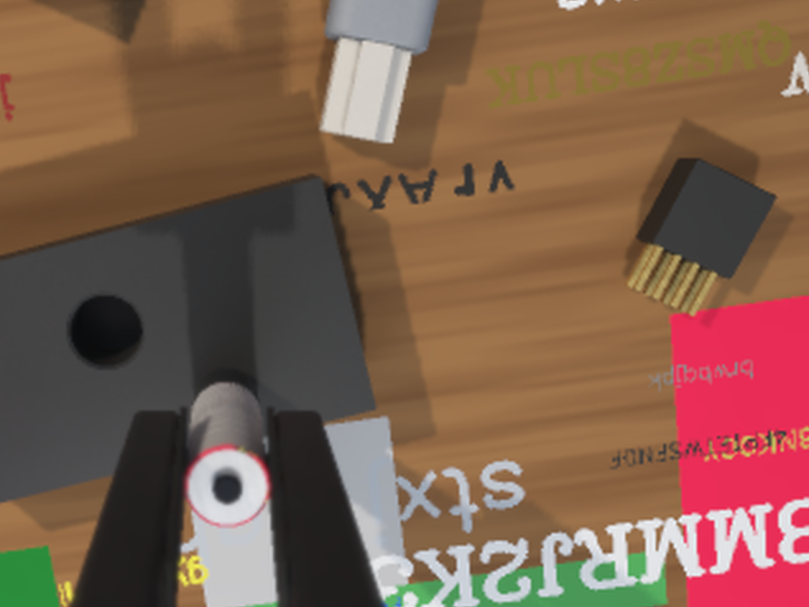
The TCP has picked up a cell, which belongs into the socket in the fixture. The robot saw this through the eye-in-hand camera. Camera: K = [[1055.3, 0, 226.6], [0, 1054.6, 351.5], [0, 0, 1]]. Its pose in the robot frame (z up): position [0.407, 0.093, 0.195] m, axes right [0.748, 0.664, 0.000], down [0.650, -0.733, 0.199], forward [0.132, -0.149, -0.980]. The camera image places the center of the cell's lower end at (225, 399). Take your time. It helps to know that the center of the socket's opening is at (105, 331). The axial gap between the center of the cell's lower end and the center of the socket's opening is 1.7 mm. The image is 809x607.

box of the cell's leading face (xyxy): [195, 369, 256, 428]
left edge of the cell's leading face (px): (194, 399)
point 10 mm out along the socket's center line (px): (98, 343)
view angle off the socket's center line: 12 deg
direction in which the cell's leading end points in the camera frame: [-0.01, -0.20, 0.98]
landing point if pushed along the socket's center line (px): (225, 396)
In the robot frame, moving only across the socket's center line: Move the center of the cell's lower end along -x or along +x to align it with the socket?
-x
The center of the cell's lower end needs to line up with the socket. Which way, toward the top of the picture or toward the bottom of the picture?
up
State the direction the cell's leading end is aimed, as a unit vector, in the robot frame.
[0.00, 0.00, -1.00]
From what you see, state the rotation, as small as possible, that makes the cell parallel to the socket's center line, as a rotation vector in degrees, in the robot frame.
[0, 0, 0]
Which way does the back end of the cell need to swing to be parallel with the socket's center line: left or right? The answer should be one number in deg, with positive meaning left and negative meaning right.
0
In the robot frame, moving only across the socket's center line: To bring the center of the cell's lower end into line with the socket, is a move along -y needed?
yes
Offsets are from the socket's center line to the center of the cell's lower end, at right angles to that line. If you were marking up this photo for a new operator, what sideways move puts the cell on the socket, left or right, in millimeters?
Left, 19.4 mm
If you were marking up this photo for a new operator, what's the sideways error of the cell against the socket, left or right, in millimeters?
Right, 19.4 mm
